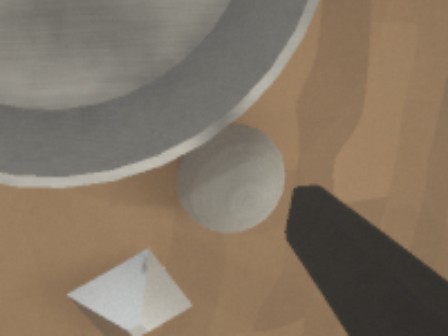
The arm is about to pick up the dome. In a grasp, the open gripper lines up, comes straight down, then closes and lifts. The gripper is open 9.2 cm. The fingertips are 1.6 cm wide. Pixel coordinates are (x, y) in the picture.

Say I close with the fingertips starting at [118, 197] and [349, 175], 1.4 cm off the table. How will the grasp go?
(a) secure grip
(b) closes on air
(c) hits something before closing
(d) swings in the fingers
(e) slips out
e
